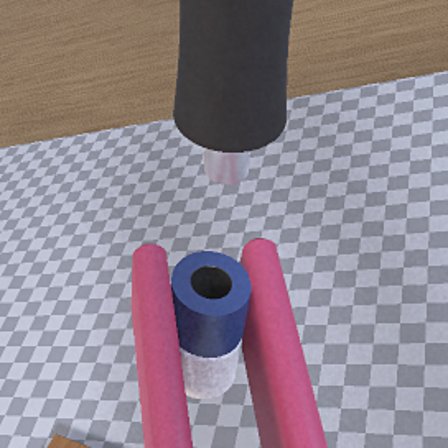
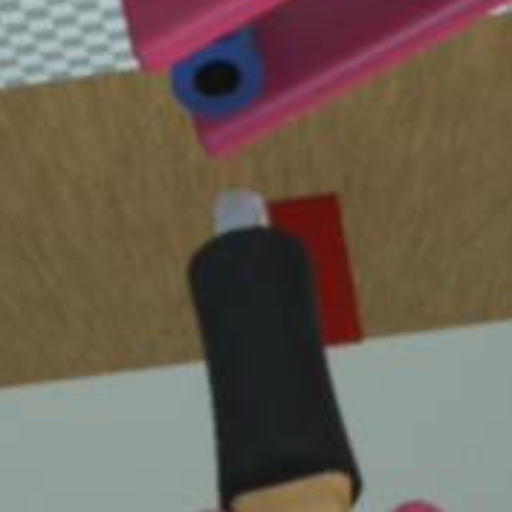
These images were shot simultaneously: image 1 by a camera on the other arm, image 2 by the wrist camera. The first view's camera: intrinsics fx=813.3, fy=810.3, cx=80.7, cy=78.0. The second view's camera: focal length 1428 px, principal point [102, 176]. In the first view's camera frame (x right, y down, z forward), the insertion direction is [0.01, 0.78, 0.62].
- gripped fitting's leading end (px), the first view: [226, 170]
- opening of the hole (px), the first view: [211, 282]
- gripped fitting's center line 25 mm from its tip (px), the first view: [234, 15]
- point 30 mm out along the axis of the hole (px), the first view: [230, 137]
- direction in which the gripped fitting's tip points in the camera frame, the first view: [0.07, 0.78, 0.62]
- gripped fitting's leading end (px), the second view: [237, 205]
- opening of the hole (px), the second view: [217, 79]
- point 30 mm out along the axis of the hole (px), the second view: [243, 241]
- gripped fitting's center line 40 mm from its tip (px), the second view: [291, 501]
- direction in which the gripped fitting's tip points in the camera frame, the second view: [-0.06, -0.70, 0.71]
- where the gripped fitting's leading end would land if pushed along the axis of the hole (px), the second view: [217, 79]
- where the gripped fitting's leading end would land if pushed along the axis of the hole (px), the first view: [211, 282]
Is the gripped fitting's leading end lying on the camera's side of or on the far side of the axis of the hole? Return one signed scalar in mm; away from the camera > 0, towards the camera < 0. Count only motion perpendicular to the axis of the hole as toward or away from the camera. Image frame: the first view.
0.0
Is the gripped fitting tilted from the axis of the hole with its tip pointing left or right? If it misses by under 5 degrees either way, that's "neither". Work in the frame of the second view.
neither
